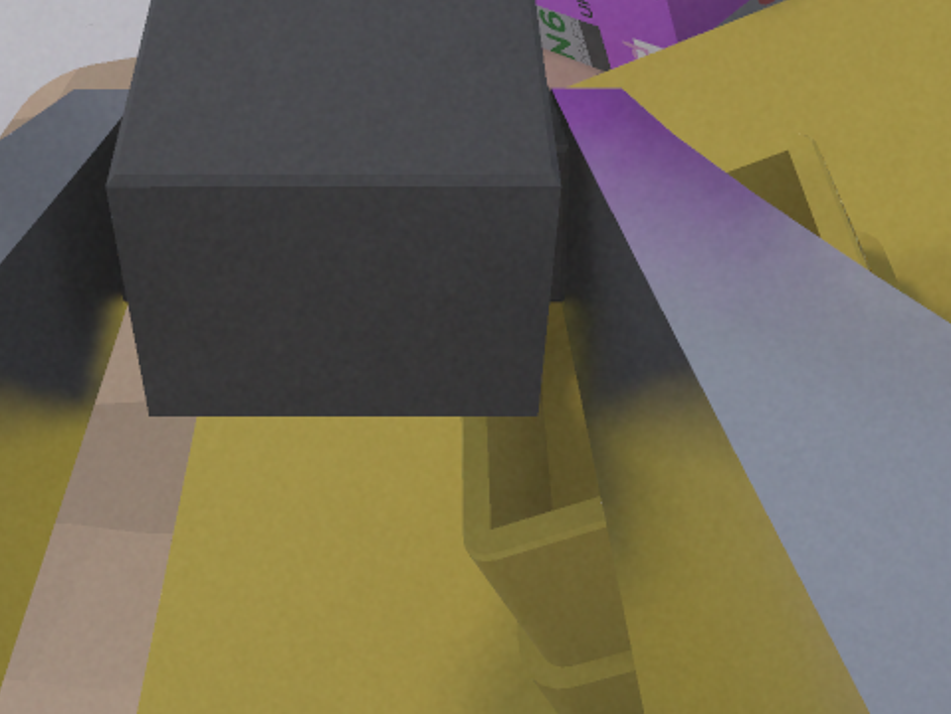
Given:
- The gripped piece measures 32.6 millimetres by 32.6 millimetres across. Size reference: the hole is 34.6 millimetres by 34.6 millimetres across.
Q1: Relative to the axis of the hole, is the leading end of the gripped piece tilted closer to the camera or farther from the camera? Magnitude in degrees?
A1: Farther, 16°
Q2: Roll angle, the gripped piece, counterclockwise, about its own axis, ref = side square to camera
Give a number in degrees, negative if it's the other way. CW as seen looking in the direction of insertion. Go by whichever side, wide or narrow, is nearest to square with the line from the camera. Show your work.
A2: Across its leading end, its midline runs from [181, 273] to [516, 273]
Square to the camera, that would run from [180, 280] to [515, 266]
So it's rolled about 3° clockwise
Answer: -3
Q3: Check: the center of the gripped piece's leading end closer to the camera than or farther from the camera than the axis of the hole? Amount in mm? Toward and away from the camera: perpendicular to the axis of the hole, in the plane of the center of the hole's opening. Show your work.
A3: Leading end at [348, 273], hole at [651, 324]
Gap along the axis ≈ 17.1 mm
Pushed straight in, it lands at [429, 391]
Its miss has a component of 62.5 px farther from the camera
Scale that way ≈ 7.12 px/mm
Offset = 62.5 / 7.12 = 8.8 mm
Answer: Farther, 8.8 mm
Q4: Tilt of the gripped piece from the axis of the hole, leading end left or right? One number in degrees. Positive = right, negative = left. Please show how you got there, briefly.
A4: Leading end at [348, 273]
20 mm back along its center line: [343, 113]
If it were straight, that would be at [240, 115]
The difference has a component of 91.0 px right
At about 11.68 px/mm, that's 91.0 / 11.68 = 7.8 mm
Its rear end leans asin(7.8 / 20) = 23° that way, so its leading end points left
Answer: -23
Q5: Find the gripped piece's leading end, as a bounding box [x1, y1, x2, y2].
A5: [158, 157, 529, 414]
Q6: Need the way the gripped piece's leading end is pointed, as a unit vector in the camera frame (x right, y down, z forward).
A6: [0.01, 0.79, 0.61]
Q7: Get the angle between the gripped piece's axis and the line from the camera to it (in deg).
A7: 42°
